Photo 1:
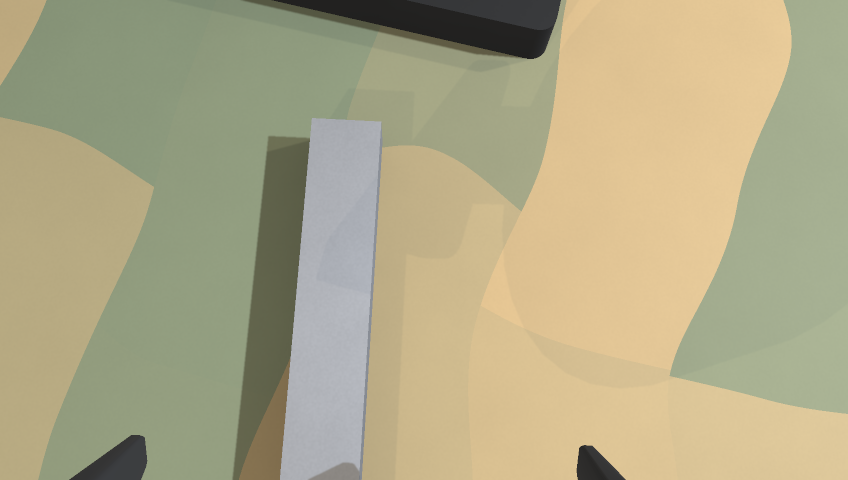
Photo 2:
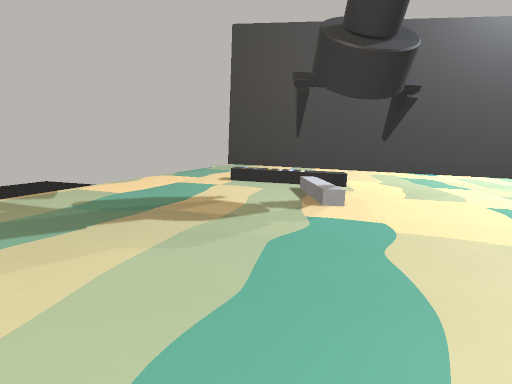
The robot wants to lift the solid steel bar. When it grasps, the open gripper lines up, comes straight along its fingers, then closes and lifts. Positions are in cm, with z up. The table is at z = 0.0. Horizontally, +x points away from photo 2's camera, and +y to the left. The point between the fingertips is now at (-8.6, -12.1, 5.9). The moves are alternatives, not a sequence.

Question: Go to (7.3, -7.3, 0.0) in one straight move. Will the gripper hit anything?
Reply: Yes

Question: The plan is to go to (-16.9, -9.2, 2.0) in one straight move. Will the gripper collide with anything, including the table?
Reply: No

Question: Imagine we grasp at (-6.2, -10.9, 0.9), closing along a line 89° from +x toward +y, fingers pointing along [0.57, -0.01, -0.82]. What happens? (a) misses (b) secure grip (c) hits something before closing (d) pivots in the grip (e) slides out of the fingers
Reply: b

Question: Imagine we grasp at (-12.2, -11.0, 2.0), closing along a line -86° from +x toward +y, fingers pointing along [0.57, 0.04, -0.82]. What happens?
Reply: The fingers miss it, and close on air.

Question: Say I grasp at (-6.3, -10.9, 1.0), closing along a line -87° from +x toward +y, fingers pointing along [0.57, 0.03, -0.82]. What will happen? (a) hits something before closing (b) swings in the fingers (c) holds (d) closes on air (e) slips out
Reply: c

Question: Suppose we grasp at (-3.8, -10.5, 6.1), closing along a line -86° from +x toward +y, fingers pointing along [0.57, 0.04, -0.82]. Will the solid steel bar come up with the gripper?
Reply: No.

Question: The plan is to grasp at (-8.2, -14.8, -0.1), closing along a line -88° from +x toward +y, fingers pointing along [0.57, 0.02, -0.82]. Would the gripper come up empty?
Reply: Yes

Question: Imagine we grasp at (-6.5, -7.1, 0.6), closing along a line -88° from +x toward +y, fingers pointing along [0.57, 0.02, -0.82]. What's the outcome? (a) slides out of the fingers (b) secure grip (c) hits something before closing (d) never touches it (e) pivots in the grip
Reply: c

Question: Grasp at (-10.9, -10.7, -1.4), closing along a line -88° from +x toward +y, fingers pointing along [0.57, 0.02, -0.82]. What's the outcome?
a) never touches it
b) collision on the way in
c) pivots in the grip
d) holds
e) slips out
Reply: b

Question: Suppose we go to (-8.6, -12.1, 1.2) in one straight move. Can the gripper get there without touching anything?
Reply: Yes.
